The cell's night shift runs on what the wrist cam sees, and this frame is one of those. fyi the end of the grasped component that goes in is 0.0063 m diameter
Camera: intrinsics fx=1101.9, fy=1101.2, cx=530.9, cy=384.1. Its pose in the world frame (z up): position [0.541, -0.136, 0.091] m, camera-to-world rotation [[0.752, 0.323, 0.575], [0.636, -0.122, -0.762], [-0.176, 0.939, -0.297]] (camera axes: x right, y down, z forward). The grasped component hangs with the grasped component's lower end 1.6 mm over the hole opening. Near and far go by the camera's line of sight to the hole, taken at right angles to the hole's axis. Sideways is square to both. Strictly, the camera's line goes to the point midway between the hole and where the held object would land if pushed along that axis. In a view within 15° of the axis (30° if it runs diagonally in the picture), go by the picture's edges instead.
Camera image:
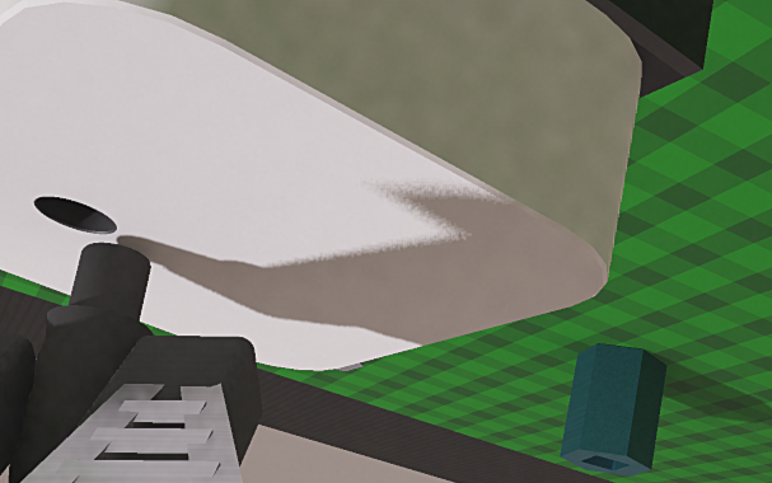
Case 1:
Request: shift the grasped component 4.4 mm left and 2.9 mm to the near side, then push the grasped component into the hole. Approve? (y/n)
No. Swing the grasped component's tail end 4° left and 5° to the far side, pivoting on its leading end. Then make that move, and push it straight in.
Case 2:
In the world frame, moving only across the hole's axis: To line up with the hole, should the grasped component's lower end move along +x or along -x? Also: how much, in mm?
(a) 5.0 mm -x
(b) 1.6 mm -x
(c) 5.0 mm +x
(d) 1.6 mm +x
a
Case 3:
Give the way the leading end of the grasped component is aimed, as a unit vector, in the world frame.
[-0.04, -0.10, -0.99]
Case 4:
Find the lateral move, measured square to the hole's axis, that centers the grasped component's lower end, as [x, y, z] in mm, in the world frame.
[-5.0, 1.8, 0.0]
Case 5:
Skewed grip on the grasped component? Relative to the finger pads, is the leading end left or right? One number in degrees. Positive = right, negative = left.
4
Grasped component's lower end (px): (117, 257)
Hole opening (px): (75, 215)
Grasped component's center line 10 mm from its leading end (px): (94, 356)
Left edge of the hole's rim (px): (36, 202)
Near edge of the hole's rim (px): (79, 203)
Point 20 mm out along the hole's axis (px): (5, 426)
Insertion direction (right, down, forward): [0.18, -0.94, 0.30]
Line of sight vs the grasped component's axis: 66°
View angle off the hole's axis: 70°
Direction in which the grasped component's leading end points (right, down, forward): [0.08, -0.93, 0.35]
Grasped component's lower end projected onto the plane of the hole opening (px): (122, 242)
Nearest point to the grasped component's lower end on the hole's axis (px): (70, 231)
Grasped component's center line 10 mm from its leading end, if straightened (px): (85, 356)
